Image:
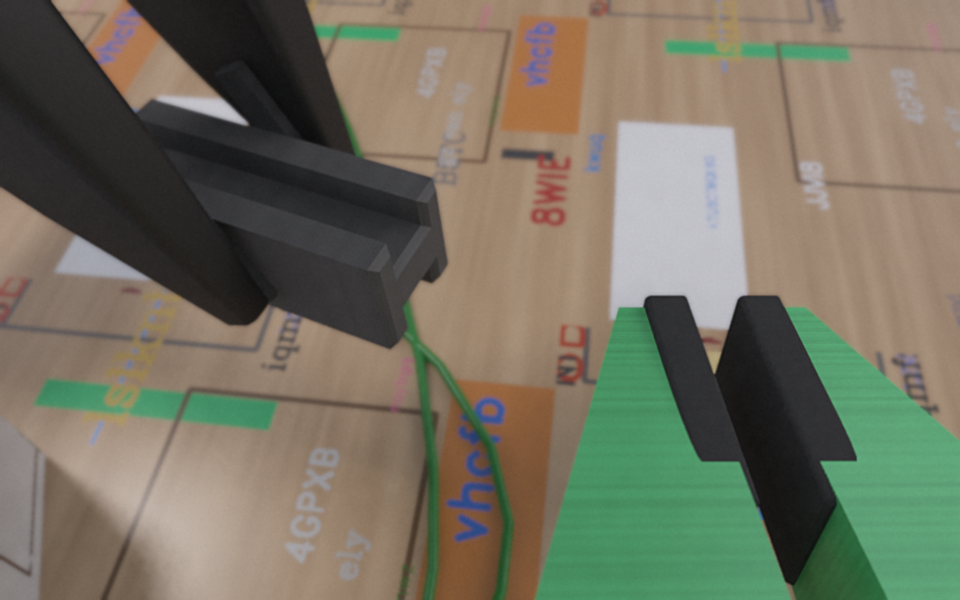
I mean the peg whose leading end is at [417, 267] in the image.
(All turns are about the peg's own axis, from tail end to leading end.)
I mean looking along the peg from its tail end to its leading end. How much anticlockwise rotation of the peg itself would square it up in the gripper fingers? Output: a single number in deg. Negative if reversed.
0.0
